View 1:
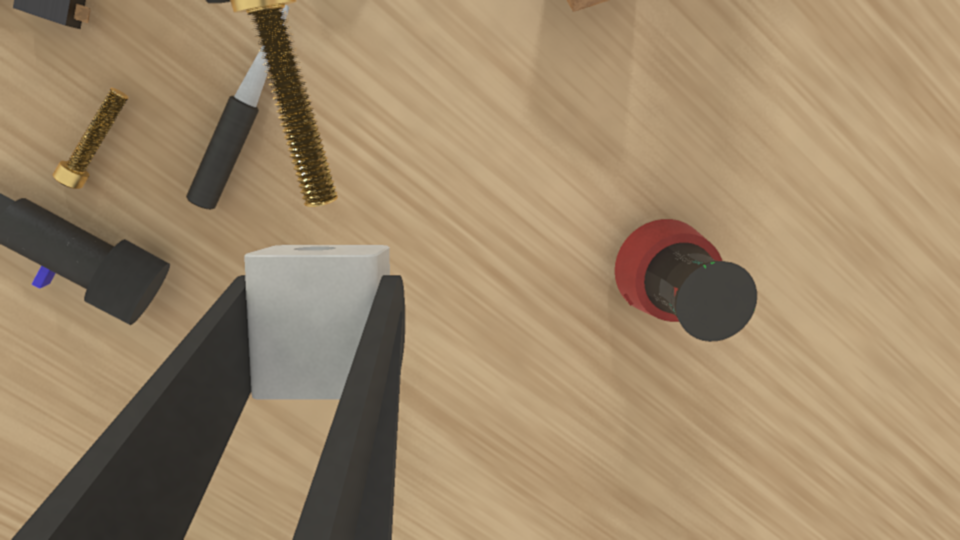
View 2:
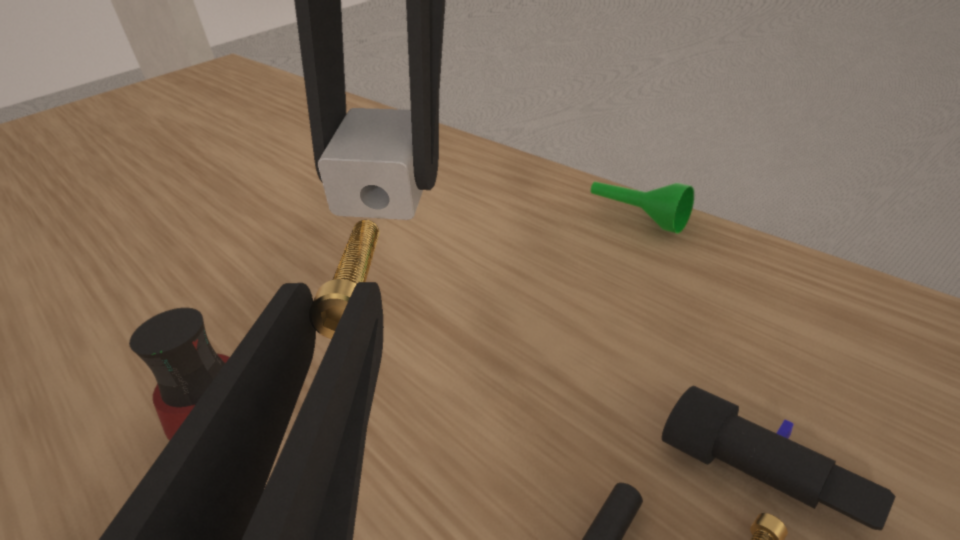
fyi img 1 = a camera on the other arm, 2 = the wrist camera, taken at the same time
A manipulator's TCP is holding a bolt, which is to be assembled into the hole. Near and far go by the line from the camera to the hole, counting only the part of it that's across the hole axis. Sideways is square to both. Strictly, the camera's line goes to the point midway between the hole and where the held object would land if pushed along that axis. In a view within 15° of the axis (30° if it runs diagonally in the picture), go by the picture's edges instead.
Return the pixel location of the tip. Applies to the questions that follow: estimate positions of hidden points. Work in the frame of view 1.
(321, 201)
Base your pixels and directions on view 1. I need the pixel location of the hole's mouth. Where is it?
(315, 248)
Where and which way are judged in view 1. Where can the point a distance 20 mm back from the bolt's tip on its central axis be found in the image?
(296, 112)
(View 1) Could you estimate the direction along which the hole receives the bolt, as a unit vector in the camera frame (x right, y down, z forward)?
[0.00, 0.99, 0.14]
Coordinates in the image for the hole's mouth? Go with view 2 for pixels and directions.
(374, 197)
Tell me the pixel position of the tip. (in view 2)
(366, 231)
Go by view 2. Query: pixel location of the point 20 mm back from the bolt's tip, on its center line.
(355, 261)
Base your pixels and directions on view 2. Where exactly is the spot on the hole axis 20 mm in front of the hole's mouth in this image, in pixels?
(355, 240)
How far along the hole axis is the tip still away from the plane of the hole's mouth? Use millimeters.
10 mm
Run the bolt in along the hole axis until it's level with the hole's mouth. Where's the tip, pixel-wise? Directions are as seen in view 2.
(375, 210)
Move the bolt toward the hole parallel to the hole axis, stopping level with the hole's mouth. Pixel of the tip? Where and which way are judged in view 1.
(323, 246)
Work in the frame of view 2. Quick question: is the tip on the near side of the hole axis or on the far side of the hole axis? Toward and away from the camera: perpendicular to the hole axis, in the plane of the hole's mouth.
Far side
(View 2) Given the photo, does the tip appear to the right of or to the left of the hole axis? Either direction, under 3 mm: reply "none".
none
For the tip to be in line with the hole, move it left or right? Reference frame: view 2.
Left
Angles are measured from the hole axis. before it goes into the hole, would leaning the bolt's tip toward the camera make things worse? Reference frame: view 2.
no
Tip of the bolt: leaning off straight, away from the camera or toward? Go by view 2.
Away
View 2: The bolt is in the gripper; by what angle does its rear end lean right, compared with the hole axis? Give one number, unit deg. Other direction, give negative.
+2
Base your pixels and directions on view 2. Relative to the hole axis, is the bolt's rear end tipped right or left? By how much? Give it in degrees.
2 degrees right
